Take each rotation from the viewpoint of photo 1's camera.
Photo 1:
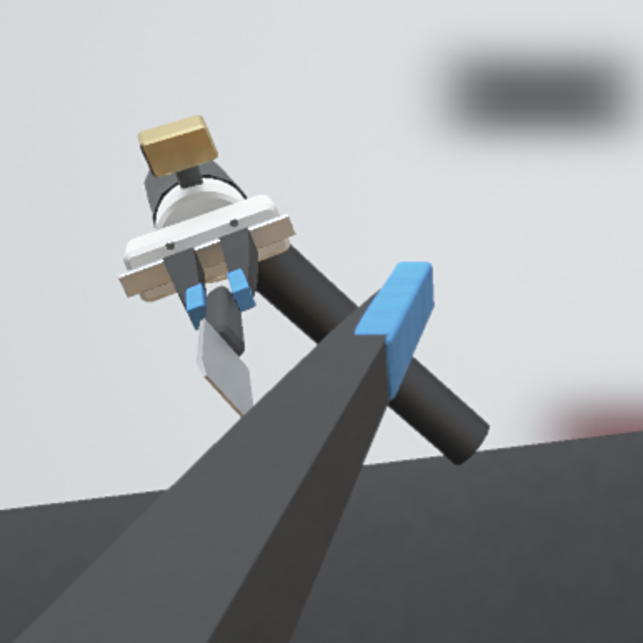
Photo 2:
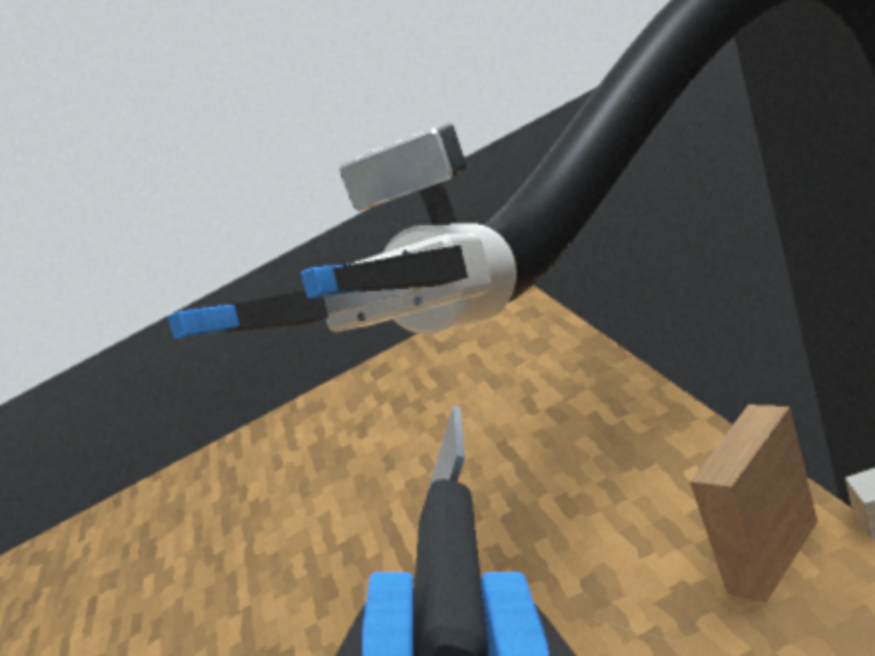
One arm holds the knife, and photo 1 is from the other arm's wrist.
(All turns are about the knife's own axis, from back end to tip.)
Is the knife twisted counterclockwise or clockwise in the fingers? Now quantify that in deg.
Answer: counterclockwise, 16 degrees
